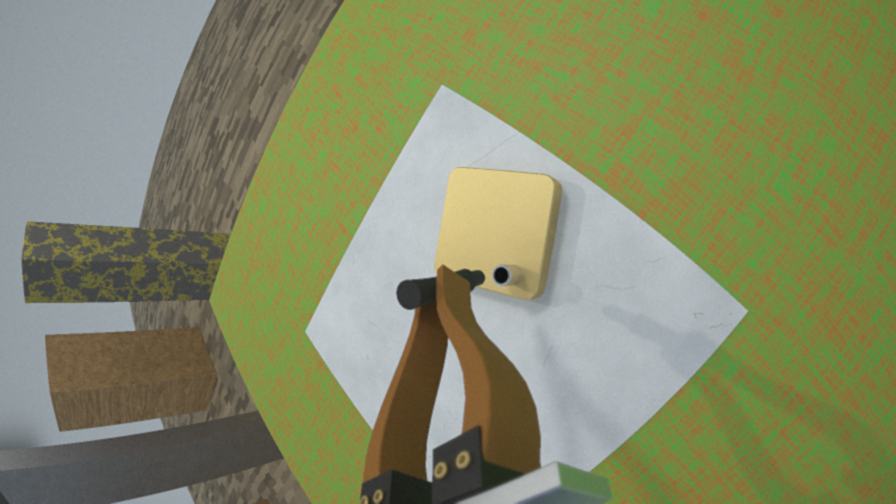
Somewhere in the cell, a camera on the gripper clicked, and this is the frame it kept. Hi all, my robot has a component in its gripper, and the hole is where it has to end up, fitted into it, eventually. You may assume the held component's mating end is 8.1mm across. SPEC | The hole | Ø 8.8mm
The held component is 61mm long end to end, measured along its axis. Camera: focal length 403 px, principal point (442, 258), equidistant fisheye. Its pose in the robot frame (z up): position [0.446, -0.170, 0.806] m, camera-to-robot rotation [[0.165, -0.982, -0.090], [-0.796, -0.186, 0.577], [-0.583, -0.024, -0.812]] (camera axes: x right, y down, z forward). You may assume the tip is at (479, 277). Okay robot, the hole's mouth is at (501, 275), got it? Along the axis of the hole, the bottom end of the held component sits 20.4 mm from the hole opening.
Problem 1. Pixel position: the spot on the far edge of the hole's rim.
(494, 275)

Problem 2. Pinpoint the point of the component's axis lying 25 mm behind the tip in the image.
(455, 283)

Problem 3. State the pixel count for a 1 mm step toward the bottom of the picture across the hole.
1.8

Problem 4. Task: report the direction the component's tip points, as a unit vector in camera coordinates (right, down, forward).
[0.52, -0.07, 0.85]

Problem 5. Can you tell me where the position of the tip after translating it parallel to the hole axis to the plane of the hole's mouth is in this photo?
(498, 276)

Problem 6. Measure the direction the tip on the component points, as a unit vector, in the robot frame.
[0.08, 0.09, -0.99]

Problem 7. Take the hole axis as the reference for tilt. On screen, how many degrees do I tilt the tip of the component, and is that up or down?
6°, down

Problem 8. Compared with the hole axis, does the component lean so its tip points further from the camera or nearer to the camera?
further

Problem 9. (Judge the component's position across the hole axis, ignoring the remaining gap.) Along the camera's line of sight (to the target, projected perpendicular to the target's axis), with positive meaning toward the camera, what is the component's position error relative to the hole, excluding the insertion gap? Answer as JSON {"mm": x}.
{"mm": -1.6}

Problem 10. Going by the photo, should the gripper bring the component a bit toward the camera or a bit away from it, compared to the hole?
A bit toward the camera, 1.6 mm.

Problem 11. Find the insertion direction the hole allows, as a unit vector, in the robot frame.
[0.00, 0.00, -1.00]

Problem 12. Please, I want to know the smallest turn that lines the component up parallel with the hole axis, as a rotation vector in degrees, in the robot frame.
[-5, 5, 0]
